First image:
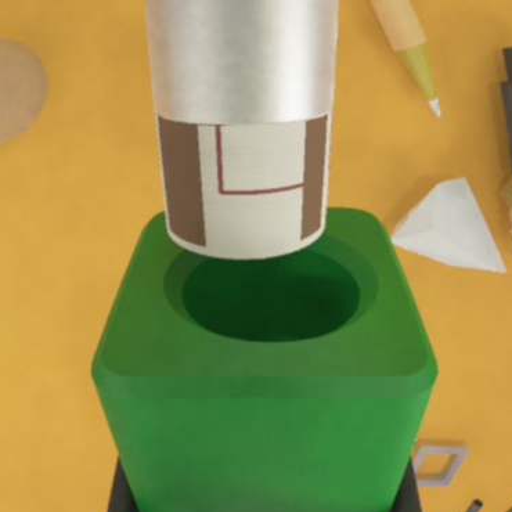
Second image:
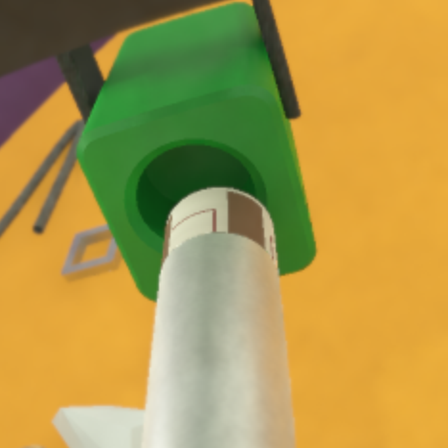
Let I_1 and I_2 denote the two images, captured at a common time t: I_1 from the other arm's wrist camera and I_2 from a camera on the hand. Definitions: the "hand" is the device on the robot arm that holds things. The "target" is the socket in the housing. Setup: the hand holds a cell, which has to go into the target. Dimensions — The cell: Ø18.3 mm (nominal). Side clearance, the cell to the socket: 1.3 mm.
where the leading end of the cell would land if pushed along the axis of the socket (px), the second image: (219, 221)
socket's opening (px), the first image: (271, 273)
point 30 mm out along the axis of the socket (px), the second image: (189, 307)
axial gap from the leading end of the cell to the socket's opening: 4 mm
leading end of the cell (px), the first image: (245, 222)
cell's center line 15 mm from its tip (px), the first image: (243, 98)
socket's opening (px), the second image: (195, 203)
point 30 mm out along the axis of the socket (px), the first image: (273, 1)
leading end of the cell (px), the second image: (219, 233)
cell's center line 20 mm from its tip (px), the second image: (219, 303)
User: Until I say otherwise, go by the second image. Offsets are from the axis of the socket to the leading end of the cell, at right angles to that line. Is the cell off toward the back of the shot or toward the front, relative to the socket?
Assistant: Toward the back
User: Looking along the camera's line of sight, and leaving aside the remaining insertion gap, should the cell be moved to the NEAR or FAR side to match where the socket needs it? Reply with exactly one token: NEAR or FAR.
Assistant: NEAR
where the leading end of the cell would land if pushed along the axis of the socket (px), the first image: (246, 253)
